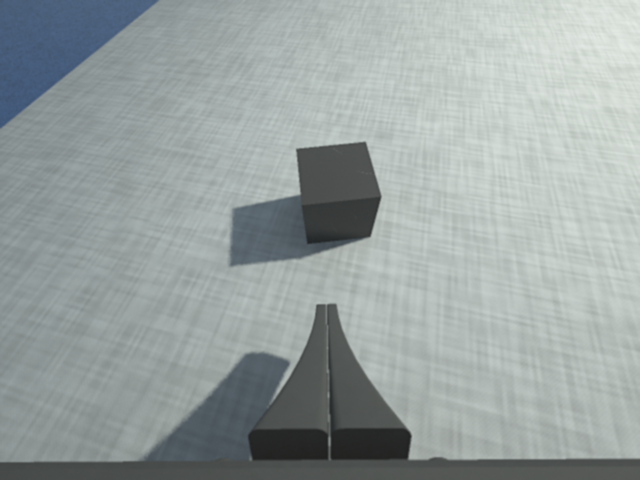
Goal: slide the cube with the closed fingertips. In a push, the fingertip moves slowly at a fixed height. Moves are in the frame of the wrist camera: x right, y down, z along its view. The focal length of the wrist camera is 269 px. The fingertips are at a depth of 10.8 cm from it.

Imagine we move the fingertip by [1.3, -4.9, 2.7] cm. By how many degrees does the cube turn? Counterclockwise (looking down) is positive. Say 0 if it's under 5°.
9

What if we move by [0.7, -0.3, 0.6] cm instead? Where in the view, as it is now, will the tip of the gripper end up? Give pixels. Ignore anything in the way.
[342, 306]

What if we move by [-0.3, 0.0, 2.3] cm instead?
[318, 304]
